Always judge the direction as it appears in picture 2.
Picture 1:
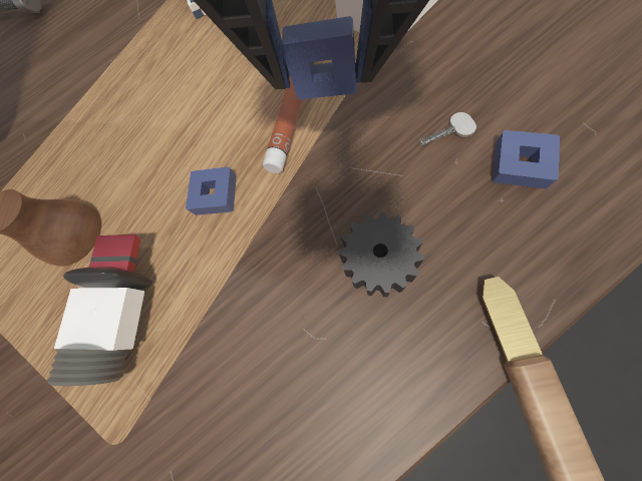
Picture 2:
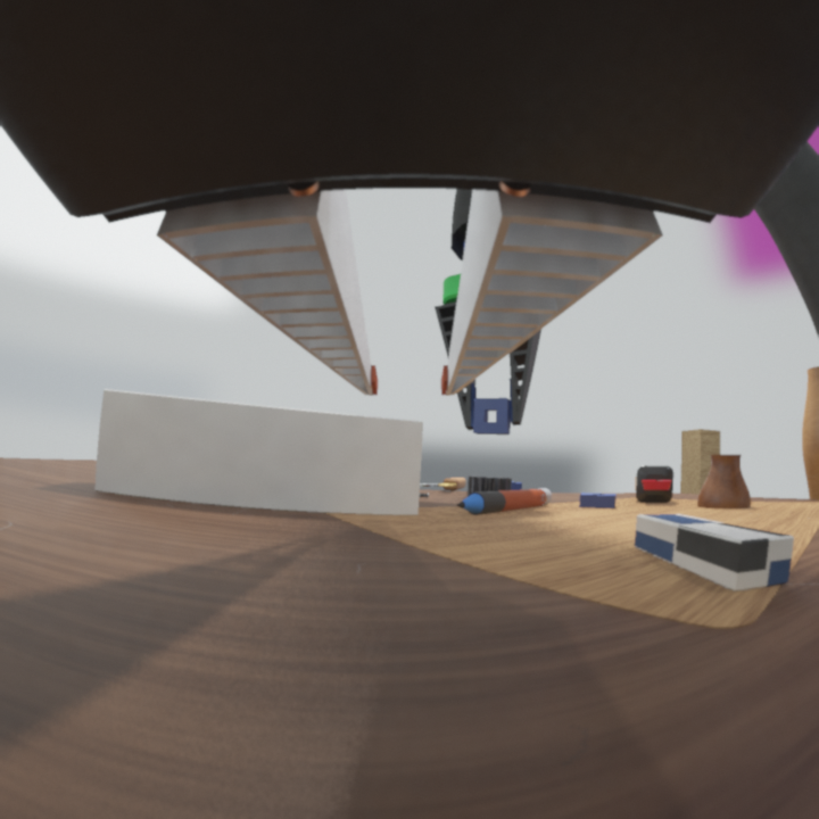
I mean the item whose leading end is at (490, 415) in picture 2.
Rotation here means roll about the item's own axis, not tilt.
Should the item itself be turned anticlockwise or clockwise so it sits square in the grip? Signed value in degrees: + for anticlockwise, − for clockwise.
7
